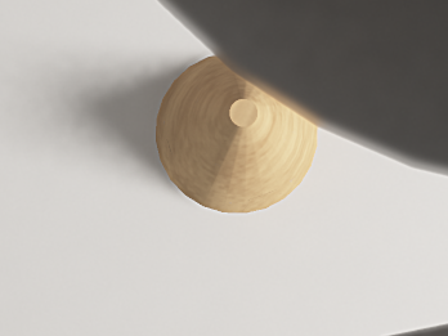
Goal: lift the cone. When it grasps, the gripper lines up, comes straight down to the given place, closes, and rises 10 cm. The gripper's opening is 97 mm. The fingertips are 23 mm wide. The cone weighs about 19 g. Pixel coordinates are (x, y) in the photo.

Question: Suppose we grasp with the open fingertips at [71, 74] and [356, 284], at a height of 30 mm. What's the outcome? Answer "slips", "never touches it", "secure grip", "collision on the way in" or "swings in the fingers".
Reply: slips
